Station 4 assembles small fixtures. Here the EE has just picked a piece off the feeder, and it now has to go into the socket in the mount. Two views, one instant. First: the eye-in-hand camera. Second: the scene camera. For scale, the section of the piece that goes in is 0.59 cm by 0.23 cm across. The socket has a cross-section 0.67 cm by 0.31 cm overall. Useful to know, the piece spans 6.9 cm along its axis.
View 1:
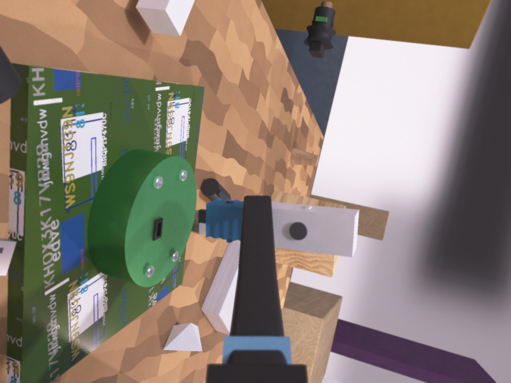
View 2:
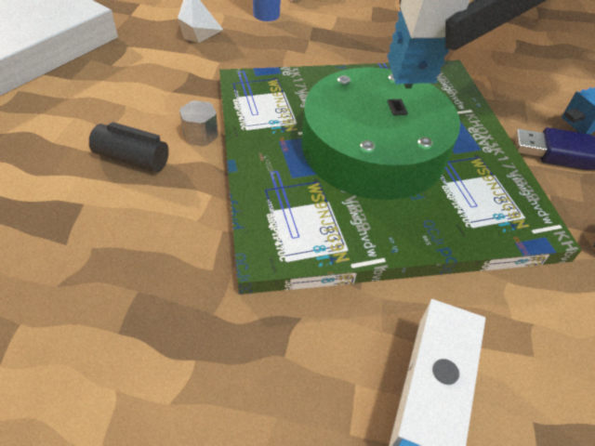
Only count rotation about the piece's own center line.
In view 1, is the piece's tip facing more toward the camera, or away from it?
Away
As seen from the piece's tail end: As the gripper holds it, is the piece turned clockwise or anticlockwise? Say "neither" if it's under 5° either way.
Clockwise
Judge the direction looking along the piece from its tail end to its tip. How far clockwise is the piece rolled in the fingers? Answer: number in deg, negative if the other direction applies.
26
